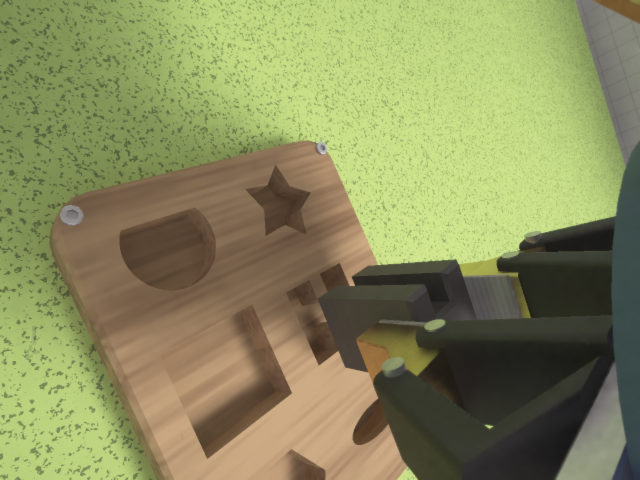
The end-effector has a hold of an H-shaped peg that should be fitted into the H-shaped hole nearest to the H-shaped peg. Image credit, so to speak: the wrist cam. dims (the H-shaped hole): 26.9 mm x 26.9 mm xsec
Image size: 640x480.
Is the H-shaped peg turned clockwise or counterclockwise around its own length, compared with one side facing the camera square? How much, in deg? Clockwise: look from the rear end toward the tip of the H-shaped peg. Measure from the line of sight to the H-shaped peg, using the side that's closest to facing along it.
31° counterclockwise

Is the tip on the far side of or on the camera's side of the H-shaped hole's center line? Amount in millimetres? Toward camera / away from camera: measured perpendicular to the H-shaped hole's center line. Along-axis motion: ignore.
3 mm to the far side

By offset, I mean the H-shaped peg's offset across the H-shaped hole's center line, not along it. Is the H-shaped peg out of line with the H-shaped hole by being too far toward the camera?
No

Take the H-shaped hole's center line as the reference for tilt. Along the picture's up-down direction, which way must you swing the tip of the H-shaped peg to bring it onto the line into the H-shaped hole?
Downward

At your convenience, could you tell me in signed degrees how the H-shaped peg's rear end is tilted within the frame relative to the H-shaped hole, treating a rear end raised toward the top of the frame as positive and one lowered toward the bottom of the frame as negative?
-8°

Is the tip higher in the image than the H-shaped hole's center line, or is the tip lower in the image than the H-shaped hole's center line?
lower

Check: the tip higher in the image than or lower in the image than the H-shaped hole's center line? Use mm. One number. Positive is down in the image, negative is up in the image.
2
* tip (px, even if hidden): x=354, y=314
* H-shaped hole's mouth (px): x=329, y=311
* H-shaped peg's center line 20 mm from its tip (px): x=399, y=317
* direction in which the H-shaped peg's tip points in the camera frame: [-0.61, 0.10, 0.79]

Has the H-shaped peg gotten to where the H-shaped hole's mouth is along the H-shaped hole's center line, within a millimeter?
no
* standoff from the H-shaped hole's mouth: 9 mm
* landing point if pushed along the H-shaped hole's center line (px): x=337, y=316
